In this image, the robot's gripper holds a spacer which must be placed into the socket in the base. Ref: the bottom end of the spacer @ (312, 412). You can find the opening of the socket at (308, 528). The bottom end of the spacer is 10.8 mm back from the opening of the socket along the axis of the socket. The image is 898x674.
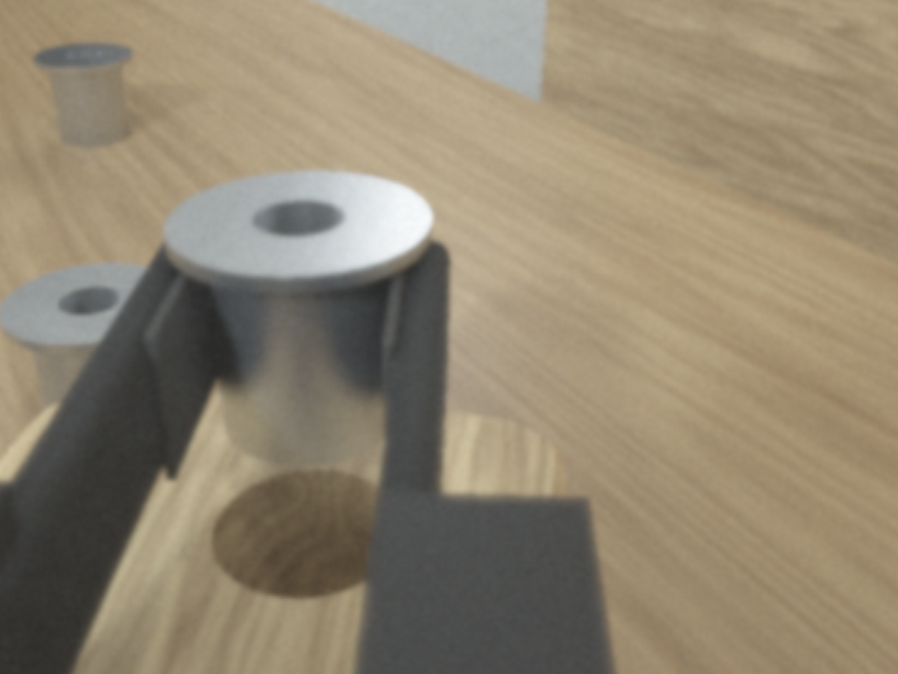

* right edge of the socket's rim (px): (402, 520)
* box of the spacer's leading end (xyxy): [223, 366, 400, 466]
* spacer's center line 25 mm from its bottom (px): (300, 237)
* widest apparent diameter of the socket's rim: 193 px
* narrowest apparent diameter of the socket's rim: 128 px
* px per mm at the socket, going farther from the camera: 5.3
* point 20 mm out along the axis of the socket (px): (300, 397)
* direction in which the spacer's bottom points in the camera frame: [-0.01, 0.88, 0.47]
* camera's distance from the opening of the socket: 13.1 cm
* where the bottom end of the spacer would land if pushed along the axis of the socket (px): (316, 478)
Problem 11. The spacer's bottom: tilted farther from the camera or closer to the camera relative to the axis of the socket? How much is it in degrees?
closer, 1°
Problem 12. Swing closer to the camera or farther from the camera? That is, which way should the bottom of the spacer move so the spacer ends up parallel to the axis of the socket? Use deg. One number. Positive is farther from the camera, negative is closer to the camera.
1
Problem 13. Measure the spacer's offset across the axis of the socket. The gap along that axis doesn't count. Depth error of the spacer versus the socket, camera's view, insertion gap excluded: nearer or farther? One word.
farther
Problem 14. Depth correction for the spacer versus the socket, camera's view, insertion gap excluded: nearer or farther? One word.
nearer
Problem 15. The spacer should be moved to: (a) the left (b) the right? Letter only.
a
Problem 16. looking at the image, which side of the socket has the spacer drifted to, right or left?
right
